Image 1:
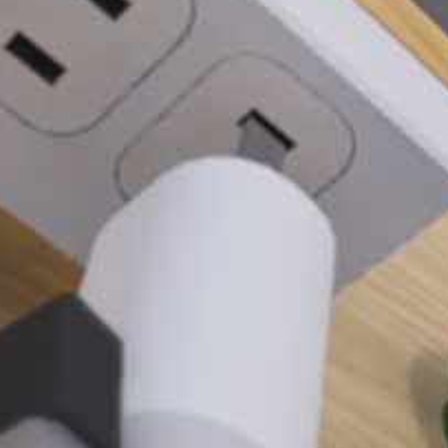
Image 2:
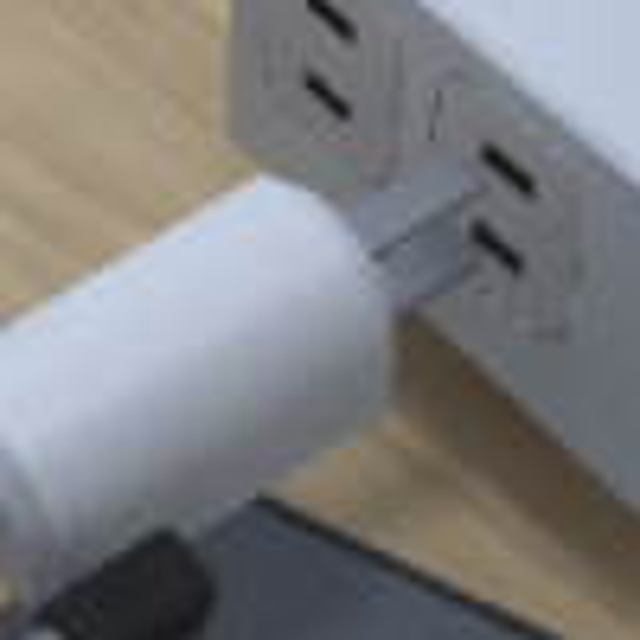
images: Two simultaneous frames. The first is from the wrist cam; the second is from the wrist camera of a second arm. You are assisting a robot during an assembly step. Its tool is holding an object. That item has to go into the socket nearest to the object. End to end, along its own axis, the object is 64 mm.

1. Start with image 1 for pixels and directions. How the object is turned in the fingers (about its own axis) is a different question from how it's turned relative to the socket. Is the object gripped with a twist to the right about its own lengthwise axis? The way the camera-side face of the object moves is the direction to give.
No
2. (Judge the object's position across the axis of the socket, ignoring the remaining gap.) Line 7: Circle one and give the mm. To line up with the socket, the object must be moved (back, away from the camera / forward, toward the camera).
Back, away from the camera, 2.3 mm
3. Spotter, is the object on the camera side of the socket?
Yes
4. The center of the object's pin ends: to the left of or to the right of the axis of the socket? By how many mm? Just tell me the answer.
Left, 0.4 mm
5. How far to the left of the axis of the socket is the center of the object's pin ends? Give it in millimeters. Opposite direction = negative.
0.4
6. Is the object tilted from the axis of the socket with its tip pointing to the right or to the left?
Right
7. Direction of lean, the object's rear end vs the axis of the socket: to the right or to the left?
Left
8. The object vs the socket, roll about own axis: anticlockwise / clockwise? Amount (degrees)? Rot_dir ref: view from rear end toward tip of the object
0 degrees
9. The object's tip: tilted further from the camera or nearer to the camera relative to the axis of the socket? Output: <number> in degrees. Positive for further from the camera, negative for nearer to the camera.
-2
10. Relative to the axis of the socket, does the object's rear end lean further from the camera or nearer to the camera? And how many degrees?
Further, 2 degrees
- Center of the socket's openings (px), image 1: (233, 162)
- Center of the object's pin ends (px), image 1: (230, 161)
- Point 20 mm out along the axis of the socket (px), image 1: (231, 251)
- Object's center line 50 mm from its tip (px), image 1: (174, 434)
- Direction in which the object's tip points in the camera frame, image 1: [0.16, -0.68, 0.72]
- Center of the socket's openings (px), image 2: (502, 209)
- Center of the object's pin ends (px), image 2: (469, 205)
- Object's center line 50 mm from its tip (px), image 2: (90, 441)
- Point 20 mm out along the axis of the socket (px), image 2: (363, 297)
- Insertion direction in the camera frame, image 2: [0.77, -0.50, 0.39]
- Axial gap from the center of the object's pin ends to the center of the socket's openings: 3.3 mm
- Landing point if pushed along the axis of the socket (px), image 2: (492, 191)
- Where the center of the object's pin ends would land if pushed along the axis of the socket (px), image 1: (231, 148)
